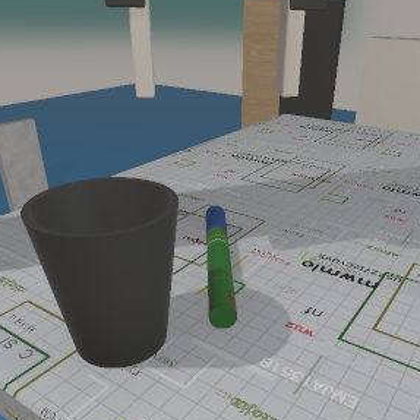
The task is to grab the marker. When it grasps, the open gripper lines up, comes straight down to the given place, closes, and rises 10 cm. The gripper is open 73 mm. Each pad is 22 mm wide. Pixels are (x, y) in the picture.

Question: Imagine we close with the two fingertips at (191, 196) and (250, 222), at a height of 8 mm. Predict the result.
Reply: A finger catches its edge, and pushes it aside.
